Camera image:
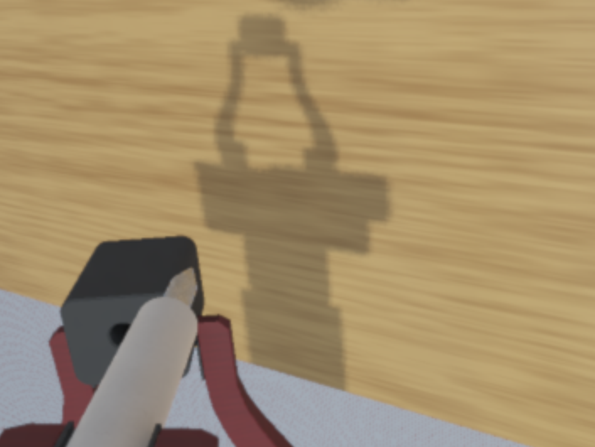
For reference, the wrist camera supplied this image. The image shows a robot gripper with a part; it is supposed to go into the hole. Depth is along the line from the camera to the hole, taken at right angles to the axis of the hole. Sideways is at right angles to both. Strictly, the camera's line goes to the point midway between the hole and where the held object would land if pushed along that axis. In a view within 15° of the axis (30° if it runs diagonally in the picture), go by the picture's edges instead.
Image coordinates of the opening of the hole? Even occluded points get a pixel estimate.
(124, 336)
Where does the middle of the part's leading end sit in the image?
(191, 269)
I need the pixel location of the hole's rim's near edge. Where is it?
(128, 324)
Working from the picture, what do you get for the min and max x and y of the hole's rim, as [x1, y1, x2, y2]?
[109, 324, 138, 348]
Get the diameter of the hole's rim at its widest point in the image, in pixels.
30 px
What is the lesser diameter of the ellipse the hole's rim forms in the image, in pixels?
24 px
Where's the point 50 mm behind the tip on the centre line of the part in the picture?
(120, 432)
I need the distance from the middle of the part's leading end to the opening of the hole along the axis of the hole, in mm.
2.7 mm
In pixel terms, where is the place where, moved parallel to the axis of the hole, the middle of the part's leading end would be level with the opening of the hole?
(192, 263)
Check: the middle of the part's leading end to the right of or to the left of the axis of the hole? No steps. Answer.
Right
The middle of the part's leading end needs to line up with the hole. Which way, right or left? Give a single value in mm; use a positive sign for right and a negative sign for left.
-8.5
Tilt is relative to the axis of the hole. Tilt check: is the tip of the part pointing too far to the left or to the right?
right
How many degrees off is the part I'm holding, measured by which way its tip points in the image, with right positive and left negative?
4°
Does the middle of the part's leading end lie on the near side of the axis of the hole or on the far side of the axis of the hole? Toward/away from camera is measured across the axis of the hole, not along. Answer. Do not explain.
Near side
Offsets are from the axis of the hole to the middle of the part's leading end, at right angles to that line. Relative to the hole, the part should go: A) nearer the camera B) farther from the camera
B
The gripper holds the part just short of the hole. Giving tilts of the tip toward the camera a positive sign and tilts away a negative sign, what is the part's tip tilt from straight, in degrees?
-3°
